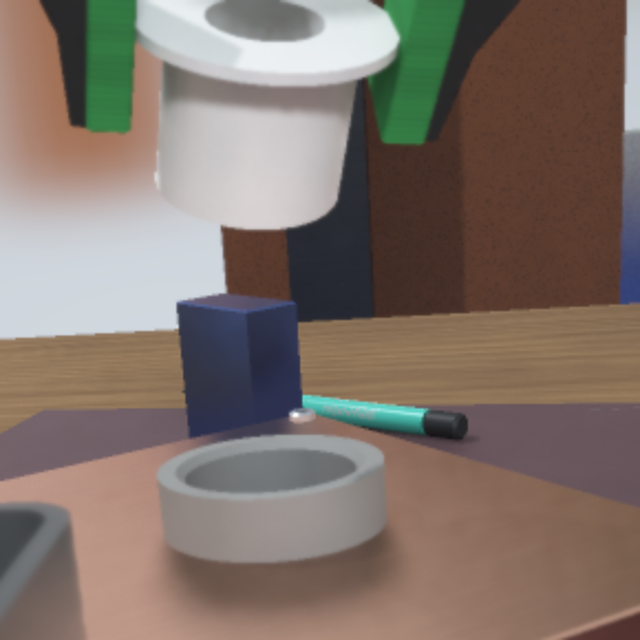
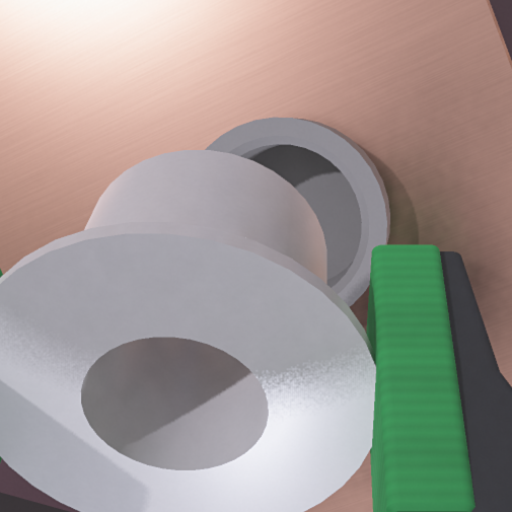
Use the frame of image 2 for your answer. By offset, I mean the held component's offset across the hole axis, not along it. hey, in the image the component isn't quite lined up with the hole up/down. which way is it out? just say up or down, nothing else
up
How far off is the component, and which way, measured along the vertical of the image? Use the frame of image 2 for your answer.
1.9 mm toward the top
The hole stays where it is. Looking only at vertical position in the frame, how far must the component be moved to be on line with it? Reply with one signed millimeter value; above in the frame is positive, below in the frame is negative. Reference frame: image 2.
-1.9 mm
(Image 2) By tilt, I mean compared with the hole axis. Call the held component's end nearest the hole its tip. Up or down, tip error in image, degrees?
Up 24.3°
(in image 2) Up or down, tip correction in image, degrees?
Down 24.3°
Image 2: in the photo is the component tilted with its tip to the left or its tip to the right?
left
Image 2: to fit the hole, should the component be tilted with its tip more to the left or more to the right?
right
